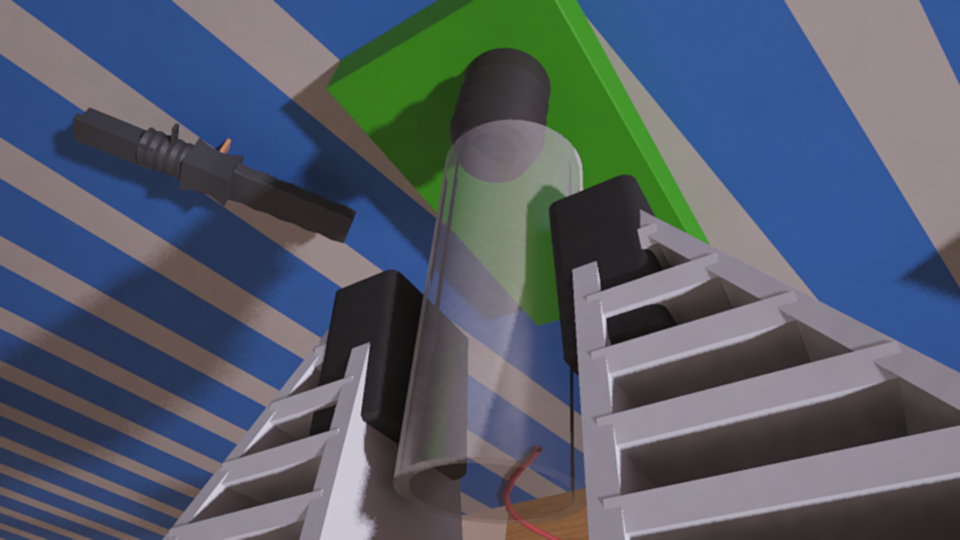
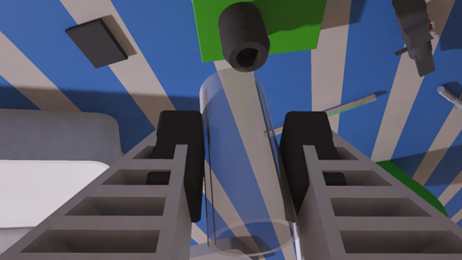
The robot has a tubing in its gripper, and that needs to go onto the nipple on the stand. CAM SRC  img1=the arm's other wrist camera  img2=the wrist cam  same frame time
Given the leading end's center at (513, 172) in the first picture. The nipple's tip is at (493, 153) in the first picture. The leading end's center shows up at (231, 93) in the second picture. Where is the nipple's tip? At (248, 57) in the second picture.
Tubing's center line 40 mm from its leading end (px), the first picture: (495, 428)
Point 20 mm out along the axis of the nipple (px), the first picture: (475, 237)
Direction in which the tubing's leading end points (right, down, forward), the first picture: [0.08, -0.79, 0.61]
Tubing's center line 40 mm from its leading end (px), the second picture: (249, 208)
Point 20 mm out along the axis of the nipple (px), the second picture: (258, 103)
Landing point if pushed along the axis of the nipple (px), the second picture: (227, 67)
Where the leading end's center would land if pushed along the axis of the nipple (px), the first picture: (521, 123)

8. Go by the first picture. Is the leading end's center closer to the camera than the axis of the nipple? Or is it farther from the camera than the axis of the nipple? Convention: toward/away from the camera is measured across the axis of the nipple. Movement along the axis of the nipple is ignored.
Closer

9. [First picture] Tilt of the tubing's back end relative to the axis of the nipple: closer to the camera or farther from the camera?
Farther

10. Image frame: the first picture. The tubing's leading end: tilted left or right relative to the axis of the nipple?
Left

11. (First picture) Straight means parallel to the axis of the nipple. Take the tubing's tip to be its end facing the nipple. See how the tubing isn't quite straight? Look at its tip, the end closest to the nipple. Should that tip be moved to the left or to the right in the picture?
Right
